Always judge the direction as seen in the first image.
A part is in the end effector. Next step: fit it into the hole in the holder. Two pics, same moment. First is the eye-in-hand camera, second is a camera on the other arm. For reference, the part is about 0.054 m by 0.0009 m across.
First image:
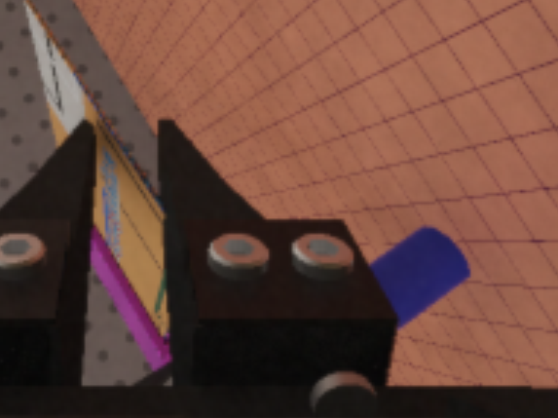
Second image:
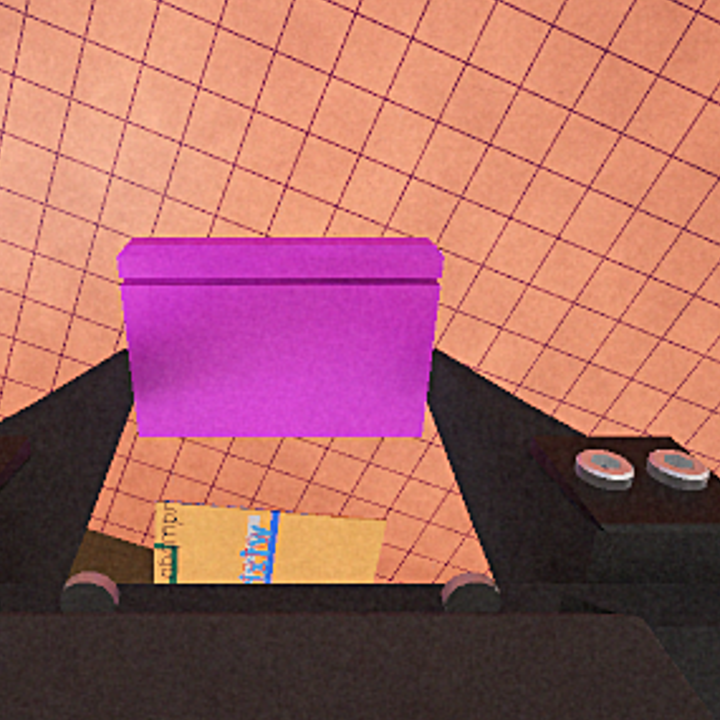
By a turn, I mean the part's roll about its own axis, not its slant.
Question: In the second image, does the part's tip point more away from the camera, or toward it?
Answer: toward

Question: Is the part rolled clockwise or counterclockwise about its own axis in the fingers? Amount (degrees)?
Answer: counterclockwise, 31 deg
